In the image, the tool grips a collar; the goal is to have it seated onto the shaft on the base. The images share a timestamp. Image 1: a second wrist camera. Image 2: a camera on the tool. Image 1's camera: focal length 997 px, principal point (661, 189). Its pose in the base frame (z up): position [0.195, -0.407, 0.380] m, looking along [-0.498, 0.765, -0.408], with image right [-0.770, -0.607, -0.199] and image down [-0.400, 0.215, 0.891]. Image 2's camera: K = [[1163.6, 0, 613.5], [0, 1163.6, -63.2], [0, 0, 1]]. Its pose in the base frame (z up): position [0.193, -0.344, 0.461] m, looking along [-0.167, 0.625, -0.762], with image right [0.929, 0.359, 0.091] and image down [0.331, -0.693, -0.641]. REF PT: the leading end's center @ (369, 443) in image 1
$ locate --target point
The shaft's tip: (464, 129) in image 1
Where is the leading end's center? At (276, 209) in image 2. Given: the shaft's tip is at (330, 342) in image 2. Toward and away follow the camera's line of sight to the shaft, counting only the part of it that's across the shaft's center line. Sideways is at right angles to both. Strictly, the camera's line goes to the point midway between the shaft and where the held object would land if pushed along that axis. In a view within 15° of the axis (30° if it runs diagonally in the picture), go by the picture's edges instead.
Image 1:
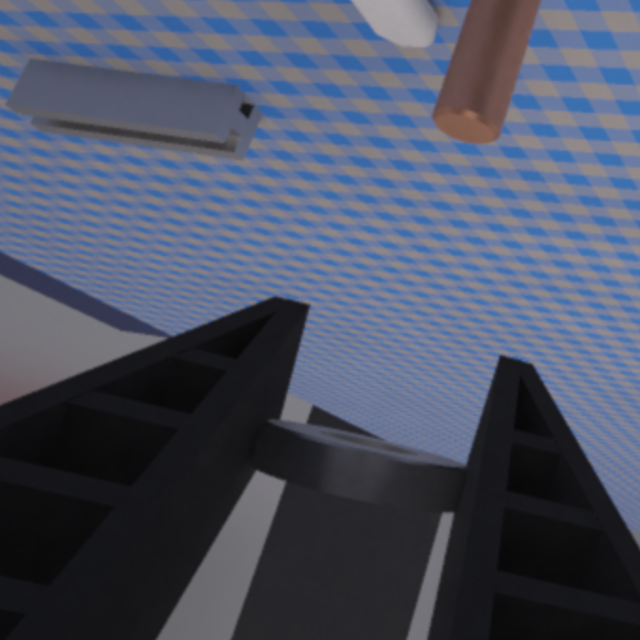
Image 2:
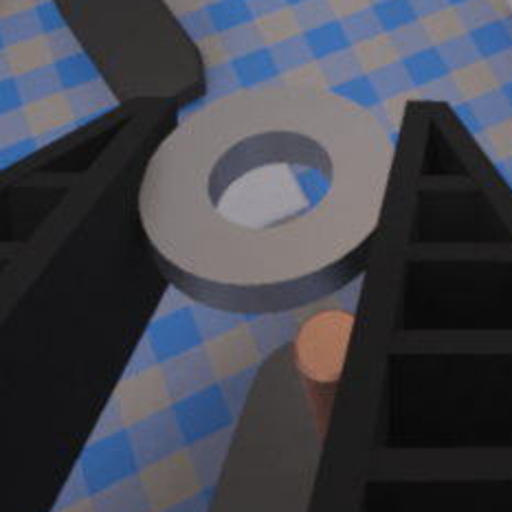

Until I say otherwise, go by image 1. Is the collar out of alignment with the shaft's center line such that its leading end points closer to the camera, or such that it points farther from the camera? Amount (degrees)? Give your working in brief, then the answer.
If it were straight, the collar would be seen about 83° from end-on
It's seen about 94° from end-on
Its rear end leans 94 - 83 = 11° farther from the camera, so its leading end points closer to the camera
So: Closer, 11 deg
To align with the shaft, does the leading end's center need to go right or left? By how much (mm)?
Left, 0.5 mm
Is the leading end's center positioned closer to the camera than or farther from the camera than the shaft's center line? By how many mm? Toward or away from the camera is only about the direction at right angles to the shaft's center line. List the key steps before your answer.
Image 1: leading end at (369, 443), shaft at (464, 129)
Image 2: leading end at (276, 209), shaft at (330, 342)
Let g be the gap along the axis, d the offset away from image 1's camera, and s the offset to the right in image 1
s ≈ 0.5 mm
In image 1 it looks 32.6 mm out along the axis: 0.91 g + 0.41 d = 32.6
In image 2 it looks 11.7 mm out along the axis: 0.37 g + 0.85 d + 0.36 s = 11.7
Solving: g = 37.0 mm, d = -2.5 mm
So: Closer, 2.5 mm
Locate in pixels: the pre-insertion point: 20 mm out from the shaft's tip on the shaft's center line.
(413, 288)
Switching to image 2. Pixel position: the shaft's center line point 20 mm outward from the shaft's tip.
(310, 265)
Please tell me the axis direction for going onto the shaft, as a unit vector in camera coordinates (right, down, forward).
[-0.09, 0.64, 0.76]
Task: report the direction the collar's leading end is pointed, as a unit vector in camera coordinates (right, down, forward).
[-0.08, 0.77, 0.64]
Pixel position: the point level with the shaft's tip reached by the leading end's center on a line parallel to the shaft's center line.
(321, 366)
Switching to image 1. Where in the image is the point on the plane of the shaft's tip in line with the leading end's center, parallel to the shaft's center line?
(472, 121)
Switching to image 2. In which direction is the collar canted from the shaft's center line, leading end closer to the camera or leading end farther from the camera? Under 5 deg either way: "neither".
Closer
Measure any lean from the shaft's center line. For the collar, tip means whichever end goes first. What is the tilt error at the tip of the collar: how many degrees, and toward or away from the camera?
10° toward the camera
